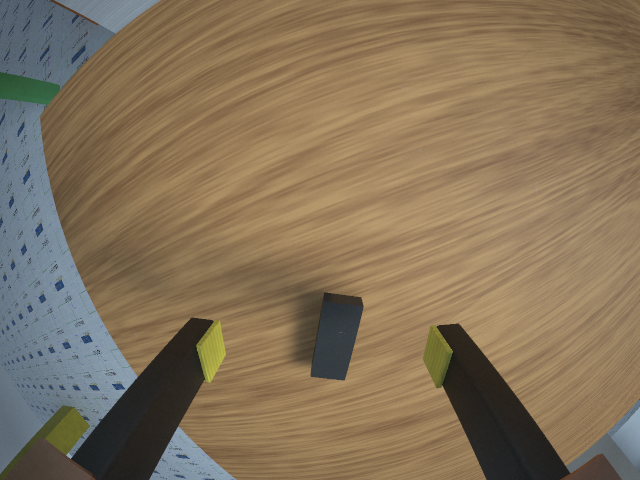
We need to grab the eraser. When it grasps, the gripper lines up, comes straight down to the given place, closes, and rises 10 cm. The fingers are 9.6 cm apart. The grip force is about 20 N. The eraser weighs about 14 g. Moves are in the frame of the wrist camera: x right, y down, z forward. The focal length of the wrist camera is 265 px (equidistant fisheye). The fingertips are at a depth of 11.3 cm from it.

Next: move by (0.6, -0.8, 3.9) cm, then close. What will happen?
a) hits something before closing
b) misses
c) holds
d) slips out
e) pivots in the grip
c
